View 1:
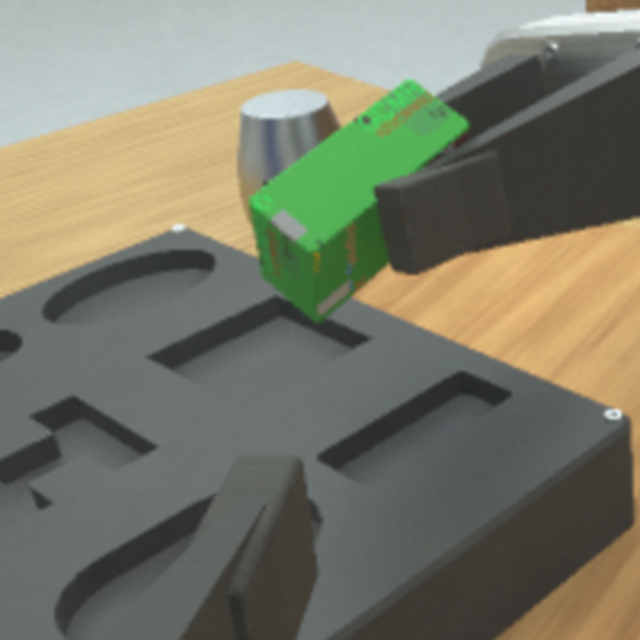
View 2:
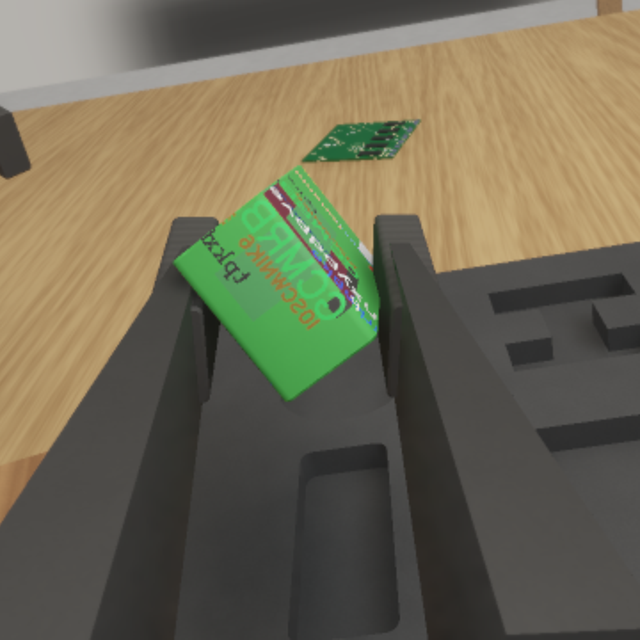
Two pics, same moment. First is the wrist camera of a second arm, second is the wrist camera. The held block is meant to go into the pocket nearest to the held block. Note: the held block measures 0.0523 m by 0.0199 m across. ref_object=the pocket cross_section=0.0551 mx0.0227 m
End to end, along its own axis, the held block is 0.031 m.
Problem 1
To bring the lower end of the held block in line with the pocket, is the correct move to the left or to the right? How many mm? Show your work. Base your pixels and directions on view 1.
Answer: Bottom at (364, 237), pocket at (417, 424)
Gap along the axis ≈ 53.4 mm
Pushed straight in, it lands at (396, 412)
Its miss has a component of 19.0 px to the left
Scale that way ≈ 3.67 px/mm
Offset = 19.0 / 3.67 = 5.2 mm
Final answer: Right, 5.2 mm
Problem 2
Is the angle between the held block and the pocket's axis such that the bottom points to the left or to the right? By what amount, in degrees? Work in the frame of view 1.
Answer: Left, 5°
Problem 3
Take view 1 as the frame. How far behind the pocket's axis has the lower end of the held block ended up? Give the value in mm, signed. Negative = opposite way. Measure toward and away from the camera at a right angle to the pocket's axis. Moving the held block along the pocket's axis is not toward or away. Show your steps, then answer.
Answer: View 1: bottom at (364, 237), pocket at (417, 424)
View 2: bottom at (342, 326), pocket at (343, 529)
Let g be the gap along the axis, d the offset away from view 1's camera, and s the offset to the right in view 1
s ≈ -5.2 mm
In view 1 it looks 48.7 mm out along the axis: 0.83 g + 0.55 d + 0.01 s = 48.7
In view 2 it looks 36.4 mm out along the axis: 0.71 g - 0.52 d - 0.48 s = 36.4
Solving: g = 53.5 mm, d = 7.9 mm
Final answer: +7.9
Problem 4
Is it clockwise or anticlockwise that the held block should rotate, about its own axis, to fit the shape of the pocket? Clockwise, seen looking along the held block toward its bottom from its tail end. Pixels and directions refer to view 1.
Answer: Clockwise
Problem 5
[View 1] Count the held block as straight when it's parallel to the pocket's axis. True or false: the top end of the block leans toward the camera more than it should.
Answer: True
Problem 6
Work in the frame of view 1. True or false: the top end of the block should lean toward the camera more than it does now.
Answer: False
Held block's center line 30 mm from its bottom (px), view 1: (363, 162)
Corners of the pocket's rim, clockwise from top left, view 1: (311, 457), (460, 369), (516, 393), (368, 488)
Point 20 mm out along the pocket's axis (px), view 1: (407, 362)
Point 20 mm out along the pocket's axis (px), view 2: (327, 461)
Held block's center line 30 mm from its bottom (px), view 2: (247, 208)
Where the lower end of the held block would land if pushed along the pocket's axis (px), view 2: (383, 525)
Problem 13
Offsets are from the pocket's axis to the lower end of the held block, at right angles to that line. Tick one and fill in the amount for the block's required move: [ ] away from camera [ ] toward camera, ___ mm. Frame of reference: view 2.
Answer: Away from camera, 1.7 mm
